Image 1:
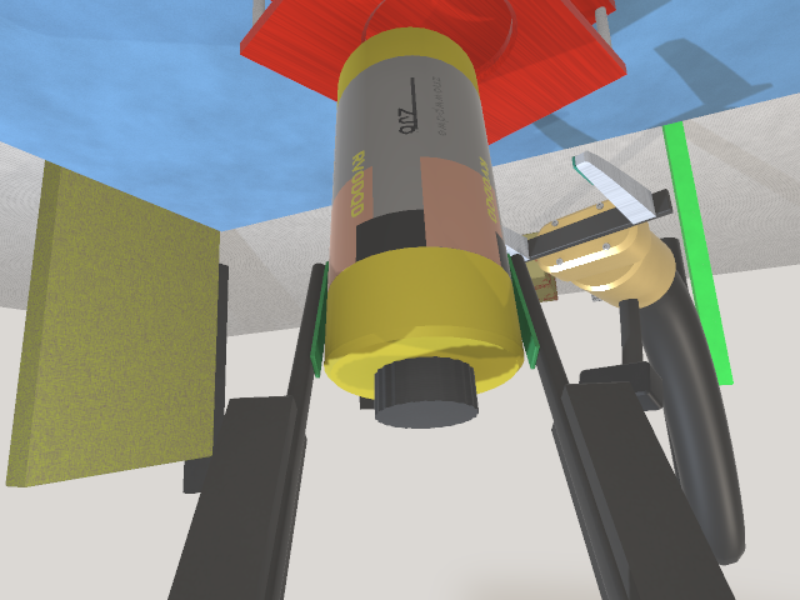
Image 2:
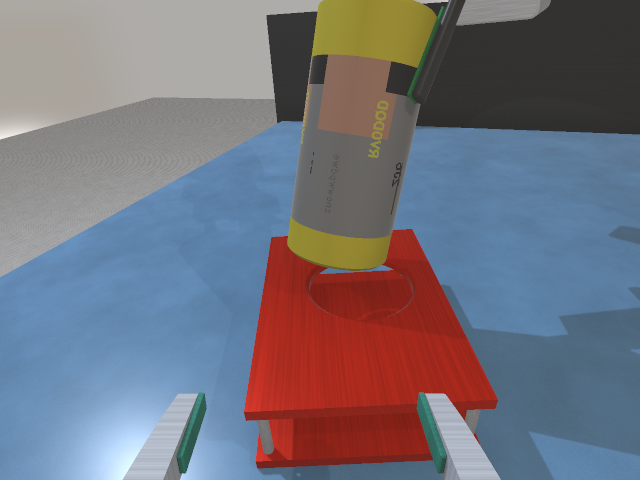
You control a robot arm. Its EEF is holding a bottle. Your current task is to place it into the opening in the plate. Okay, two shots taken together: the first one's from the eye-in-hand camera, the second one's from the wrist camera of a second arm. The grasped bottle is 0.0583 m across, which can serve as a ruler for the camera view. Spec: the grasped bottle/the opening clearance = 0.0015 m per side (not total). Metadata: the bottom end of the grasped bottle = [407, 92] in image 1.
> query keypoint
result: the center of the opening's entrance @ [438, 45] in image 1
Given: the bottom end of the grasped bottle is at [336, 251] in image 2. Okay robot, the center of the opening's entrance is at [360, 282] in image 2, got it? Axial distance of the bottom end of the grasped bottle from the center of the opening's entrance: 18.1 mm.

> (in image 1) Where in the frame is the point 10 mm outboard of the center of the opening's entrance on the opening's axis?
[440, 66]
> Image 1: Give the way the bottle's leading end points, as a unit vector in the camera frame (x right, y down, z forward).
[-0.03, -0.87, 0.49]
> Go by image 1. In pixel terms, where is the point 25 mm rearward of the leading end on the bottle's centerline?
[409, 134]
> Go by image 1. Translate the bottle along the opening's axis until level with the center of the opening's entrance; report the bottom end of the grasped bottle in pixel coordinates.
[405, 55]
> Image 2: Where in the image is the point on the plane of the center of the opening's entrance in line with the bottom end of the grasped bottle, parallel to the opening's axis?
[336, 276]
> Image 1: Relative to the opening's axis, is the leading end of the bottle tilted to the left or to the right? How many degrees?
left, 1°
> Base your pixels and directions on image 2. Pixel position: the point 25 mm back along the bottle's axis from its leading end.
[343, 210]
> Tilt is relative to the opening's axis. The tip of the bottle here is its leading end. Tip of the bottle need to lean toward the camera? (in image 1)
Yes
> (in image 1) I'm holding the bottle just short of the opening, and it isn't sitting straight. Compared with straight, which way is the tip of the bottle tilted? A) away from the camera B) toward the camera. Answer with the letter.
A
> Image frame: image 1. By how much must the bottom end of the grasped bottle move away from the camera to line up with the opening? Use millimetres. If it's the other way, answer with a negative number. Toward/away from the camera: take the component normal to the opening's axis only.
-3.9
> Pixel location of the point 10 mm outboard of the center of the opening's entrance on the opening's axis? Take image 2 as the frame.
[360, 268]
